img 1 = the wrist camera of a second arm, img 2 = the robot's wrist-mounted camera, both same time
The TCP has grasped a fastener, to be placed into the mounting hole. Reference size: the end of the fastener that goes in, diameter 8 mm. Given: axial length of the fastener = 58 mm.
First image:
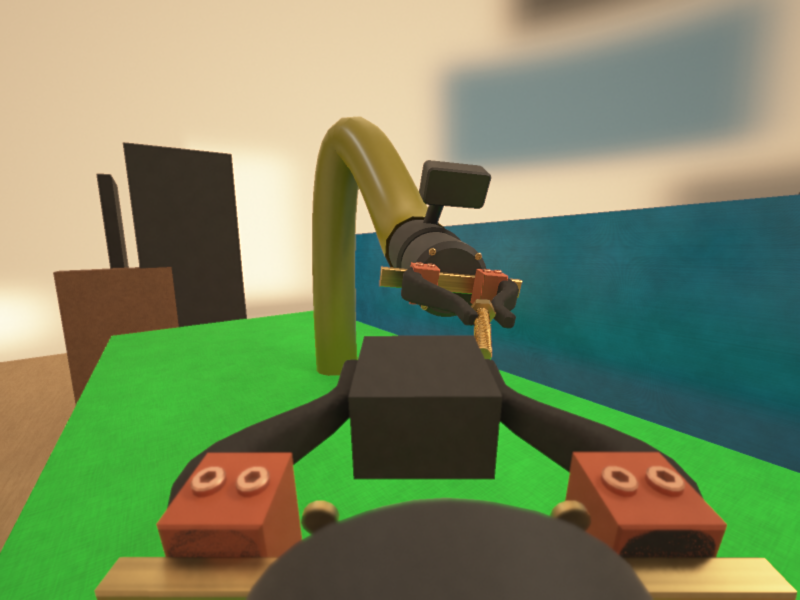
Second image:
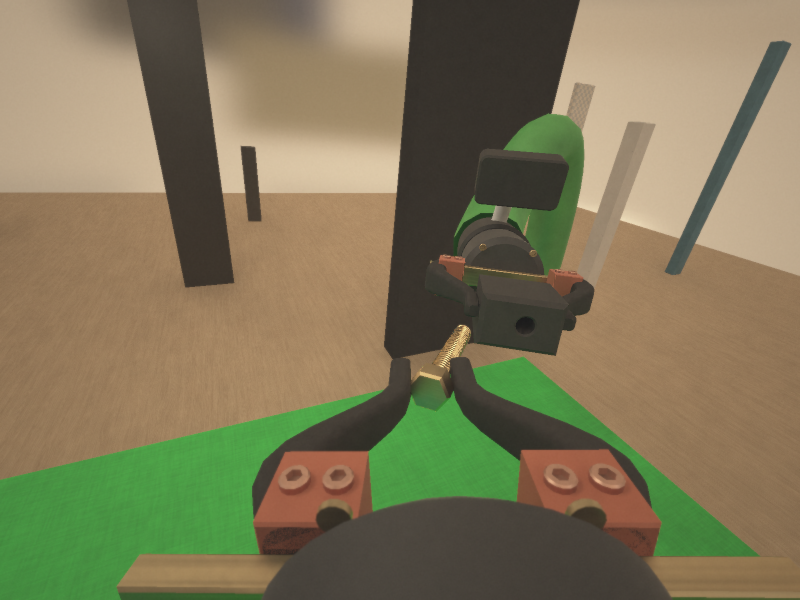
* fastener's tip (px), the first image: (482, 355)
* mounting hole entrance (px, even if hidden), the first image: (412, 365)
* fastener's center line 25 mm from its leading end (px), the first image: (482, 332)
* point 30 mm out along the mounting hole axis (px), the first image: (410, 334)
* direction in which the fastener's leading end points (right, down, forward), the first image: [-0.21, 0.31, -0.93]
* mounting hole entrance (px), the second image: (525, 326)
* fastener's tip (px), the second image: (462, 332)
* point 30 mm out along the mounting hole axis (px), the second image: (538, 353)
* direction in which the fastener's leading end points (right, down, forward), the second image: [0.35, -0.25, 0.90]
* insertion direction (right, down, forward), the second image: [0.16, -0.29, 0.94]
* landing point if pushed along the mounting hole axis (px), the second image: (462, 322)
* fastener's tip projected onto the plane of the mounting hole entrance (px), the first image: (489, 371)
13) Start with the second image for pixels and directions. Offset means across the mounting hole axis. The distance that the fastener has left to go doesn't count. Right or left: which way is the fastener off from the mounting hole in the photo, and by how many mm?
Left, 28.6 mm
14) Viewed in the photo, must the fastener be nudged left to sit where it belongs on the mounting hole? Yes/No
No
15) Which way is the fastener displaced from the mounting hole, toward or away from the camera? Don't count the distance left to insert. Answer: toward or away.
toward
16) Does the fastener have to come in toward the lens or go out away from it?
out
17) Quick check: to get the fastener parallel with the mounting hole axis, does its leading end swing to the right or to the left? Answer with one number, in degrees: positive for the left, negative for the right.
10
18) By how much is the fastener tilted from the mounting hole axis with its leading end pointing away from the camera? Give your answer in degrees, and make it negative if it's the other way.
5
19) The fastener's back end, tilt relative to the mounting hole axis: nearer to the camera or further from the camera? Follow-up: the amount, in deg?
5° nearer
